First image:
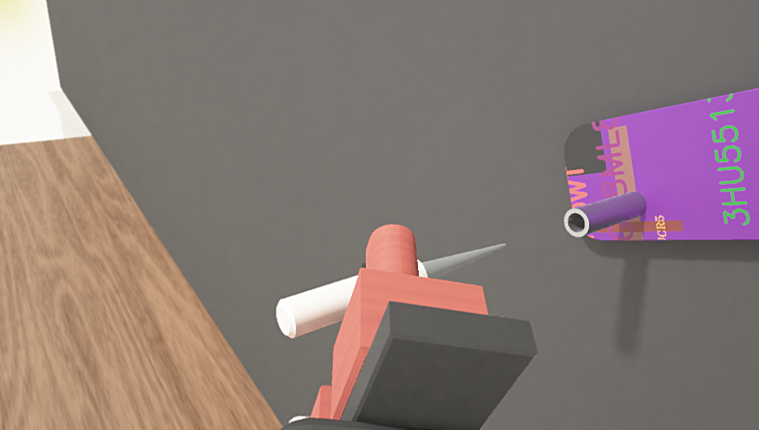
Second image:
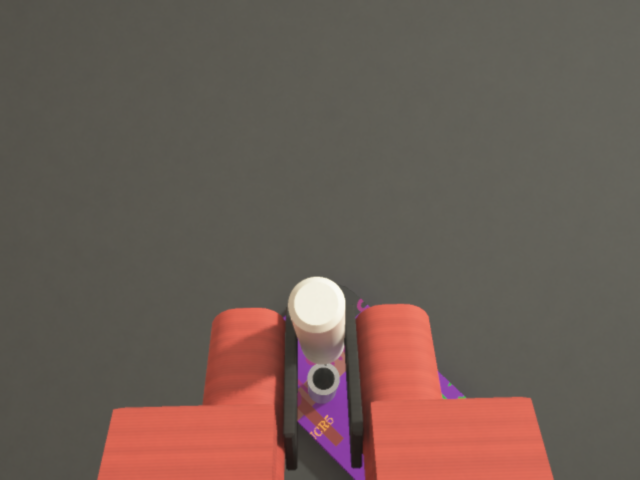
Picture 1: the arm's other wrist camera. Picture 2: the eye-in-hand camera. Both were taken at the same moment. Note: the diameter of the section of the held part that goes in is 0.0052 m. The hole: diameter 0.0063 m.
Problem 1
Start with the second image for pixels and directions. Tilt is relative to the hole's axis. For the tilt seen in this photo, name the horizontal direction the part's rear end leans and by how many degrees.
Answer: Left, 2.2°
